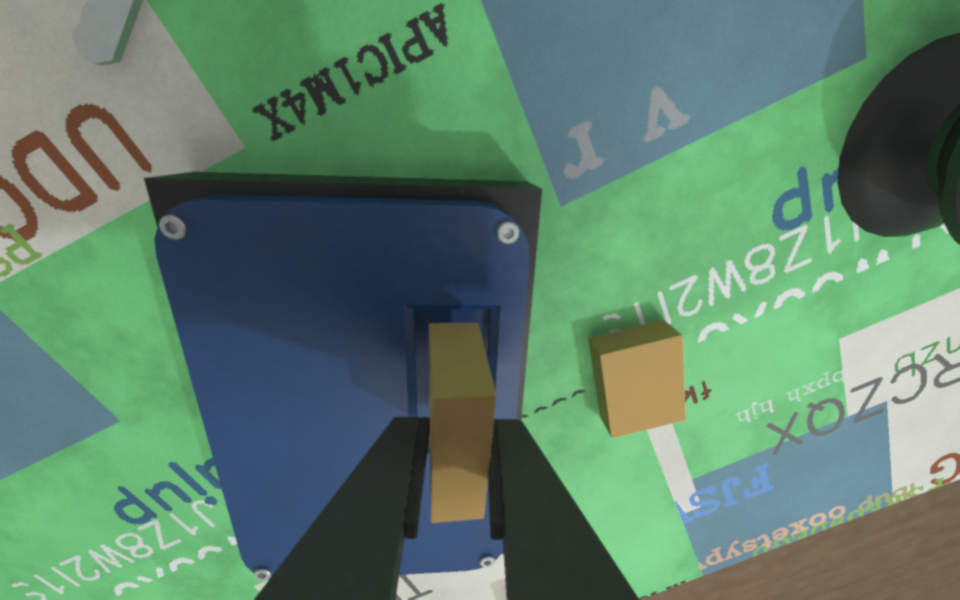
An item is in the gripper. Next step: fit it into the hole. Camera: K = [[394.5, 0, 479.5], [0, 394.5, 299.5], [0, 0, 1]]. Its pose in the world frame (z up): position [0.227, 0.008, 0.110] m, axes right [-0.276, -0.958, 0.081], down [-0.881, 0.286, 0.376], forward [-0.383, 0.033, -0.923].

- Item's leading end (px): (451, 380)
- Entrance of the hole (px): (451, 385)
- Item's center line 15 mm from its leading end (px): (456, 425)
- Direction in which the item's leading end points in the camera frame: [-0.13, -0.45, 0.88]
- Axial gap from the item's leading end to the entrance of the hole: 3 mm
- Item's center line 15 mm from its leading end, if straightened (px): (452, 421)
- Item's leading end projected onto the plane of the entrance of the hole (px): (451, 373)
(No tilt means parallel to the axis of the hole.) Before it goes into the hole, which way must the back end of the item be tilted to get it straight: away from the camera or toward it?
The back end must be tilted 4.7° toward the camera.
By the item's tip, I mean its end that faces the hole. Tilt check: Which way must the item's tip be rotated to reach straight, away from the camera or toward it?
The tip must be rotated 4.7° away from the camera.
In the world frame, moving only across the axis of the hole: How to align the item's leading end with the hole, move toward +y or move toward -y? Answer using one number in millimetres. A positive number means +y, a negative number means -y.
1
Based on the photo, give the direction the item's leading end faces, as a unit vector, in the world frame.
[0.09, 0.03, -1.00]
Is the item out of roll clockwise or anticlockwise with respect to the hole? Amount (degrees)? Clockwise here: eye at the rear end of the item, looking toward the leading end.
Clockwise, 1.1 degrees
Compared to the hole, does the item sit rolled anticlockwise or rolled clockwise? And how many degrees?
Clockwise, 1.1 degrees
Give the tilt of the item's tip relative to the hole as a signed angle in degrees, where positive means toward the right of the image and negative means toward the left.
-3.0°
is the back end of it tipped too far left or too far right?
right
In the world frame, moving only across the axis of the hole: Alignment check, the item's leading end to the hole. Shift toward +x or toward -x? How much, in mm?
-x, 3 mm
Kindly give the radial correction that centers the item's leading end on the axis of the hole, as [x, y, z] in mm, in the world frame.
[-3.3, 1.0, 0.0]
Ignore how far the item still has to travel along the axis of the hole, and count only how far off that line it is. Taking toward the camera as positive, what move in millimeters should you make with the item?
-3 mm
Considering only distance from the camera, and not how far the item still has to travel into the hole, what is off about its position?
It is too close to the camera
